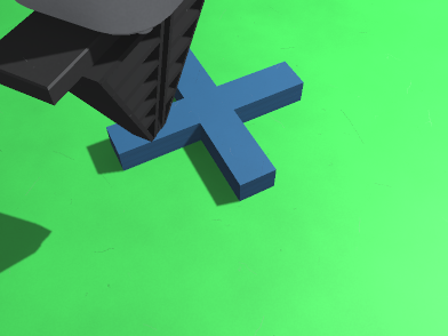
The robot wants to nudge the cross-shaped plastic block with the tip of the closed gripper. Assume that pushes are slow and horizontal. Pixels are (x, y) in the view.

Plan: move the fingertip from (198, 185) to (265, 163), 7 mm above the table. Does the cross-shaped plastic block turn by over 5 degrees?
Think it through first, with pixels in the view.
In the view, it goes mostly right.
The center of mass is at (209, 112).
The push's line passes below the center of mass.
Pushing right, below the center of mass, turns it counterclockwise.
Answer: Yes
